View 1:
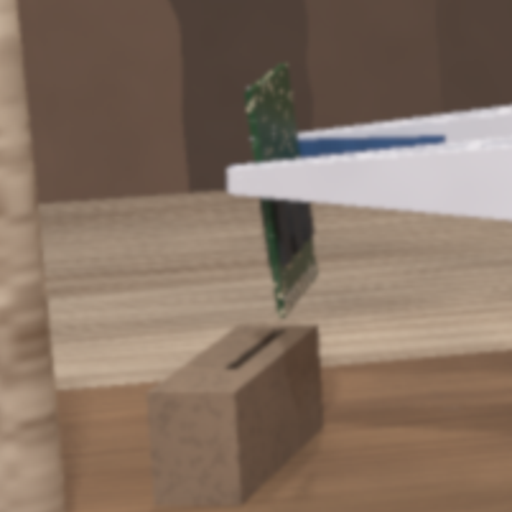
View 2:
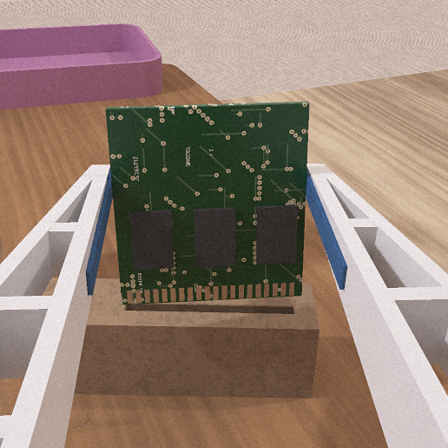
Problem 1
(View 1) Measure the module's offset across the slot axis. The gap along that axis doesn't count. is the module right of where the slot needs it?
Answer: yes
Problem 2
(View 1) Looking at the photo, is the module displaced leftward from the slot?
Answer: No
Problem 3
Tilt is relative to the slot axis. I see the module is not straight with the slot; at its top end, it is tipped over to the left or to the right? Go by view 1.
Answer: It is tipped to the left.
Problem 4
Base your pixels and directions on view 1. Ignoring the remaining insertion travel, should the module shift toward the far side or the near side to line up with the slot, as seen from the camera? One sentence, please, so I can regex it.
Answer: It should shift toward the far side.
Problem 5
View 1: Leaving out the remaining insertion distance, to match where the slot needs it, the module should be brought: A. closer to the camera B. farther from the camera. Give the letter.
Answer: B
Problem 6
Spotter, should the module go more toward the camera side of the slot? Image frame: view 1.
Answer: No
